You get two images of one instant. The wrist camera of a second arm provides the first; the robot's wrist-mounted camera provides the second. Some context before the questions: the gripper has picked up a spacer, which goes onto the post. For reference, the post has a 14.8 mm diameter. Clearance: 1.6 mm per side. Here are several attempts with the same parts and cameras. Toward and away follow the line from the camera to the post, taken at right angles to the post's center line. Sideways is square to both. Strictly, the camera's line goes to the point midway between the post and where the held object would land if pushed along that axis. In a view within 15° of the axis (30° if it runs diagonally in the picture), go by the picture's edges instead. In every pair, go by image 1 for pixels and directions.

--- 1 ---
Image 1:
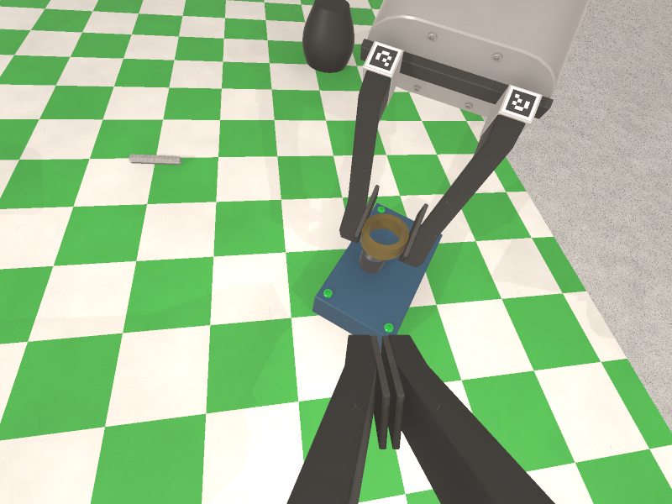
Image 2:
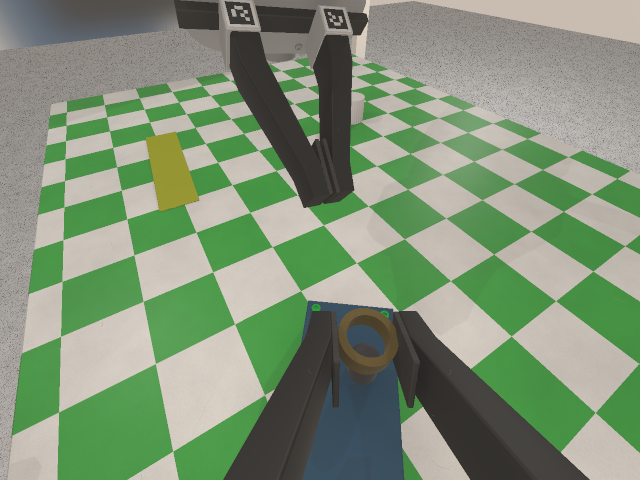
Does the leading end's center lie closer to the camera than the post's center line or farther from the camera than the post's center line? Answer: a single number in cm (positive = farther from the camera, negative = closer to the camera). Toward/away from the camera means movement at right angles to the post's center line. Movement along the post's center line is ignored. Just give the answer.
-0.1
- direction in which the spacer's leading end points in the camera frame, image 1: [-0.01, 0.58, 0.82]
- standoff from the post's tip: 1.1 cm

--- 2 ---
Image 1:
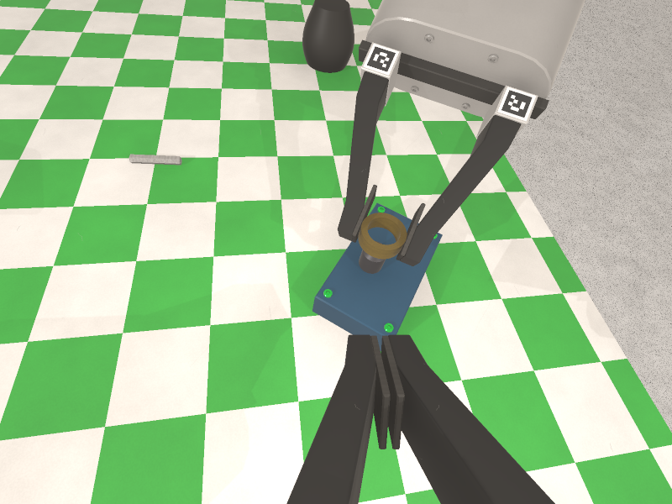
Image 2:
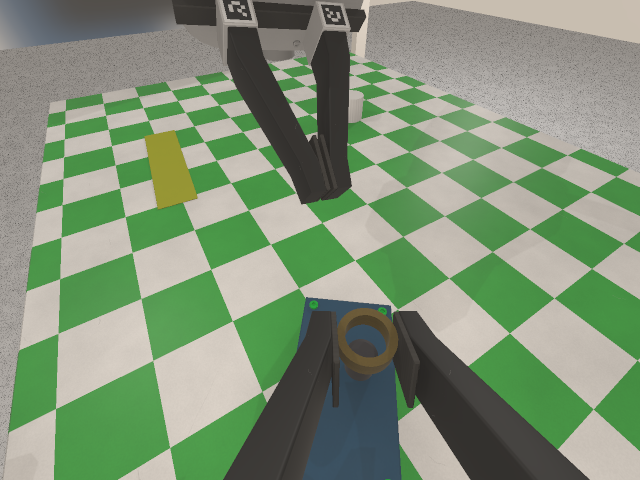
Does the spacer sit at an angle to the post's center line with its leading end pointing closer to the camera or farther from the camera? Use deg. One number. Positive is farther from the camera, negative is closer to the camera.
0
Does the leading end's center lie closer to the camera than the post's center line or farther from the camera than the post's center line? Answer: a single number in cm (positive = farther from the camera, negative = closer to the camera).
0.0
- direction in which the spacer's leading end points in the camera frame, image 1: [-0.10, 0.54, 0.83]
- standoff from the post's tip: 1.0 cm

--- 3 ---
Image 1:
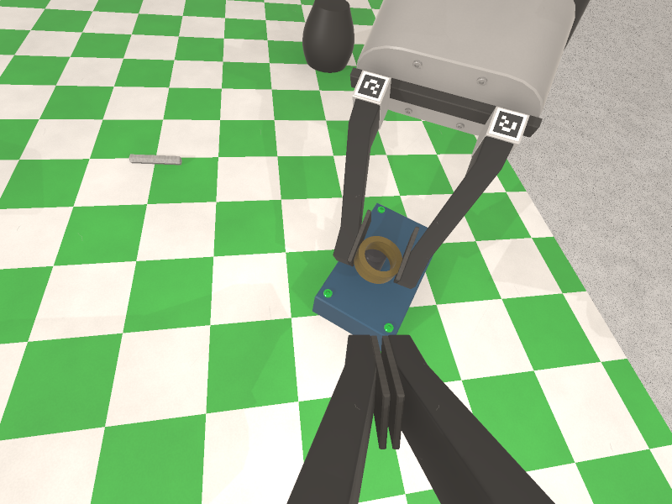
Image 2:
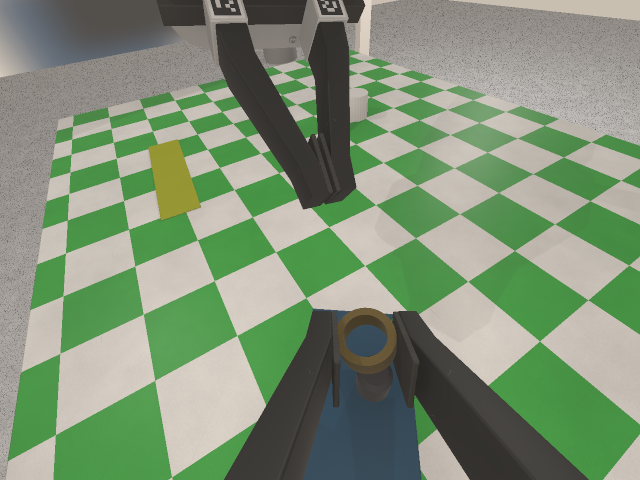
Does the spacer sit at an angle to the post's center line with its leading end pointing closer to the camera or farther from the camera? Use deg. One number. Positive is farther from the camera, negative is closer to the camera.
1
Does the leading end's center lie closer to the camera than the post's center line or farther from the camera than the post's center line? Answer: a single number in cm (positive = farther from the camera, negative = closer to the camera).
-1.1
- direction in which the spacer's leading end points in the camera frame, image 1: [-0.23, 0.47, 0.86]
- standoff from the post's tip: 0.2 cm
